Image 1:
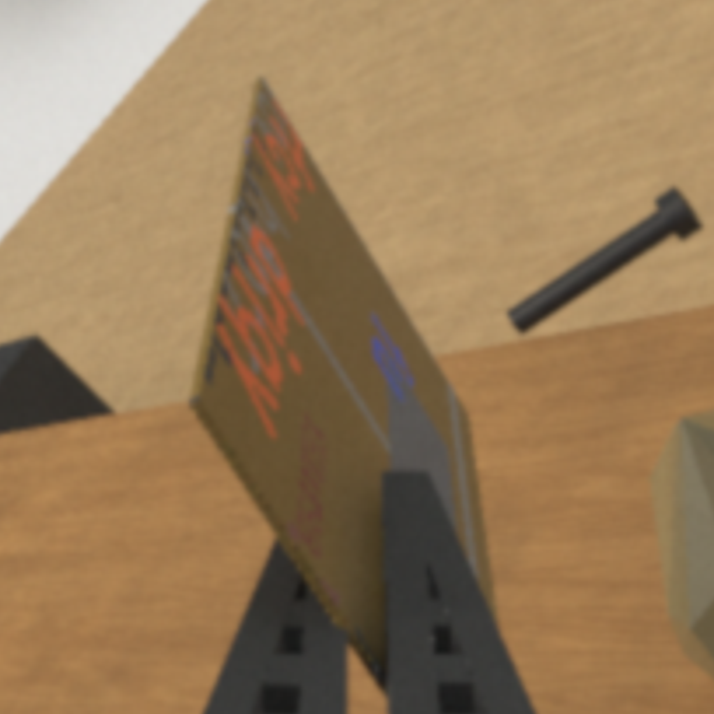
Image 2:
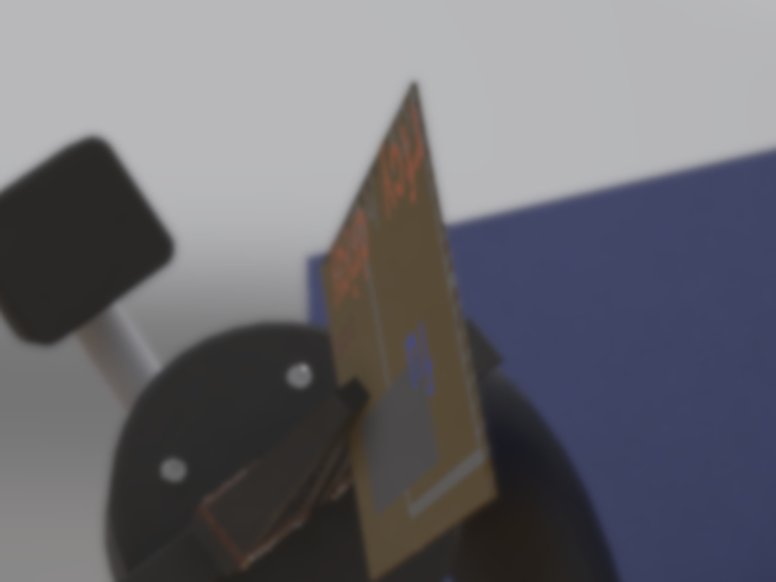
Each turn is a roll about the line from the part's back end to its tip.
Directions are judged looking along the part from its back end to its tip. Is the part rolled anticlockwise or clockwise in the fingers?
anticlockwise
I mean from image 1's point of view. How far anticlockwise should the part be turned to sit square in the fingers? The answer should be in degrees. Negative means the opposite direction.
-29
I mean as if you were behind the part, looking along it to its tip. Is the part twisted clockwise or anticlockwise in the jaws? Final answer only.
anticlockwise
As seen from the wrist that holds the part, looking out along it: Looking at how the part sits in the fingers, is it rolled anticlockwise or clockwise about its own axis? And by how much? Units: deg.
anticlockwise, 29 degrees
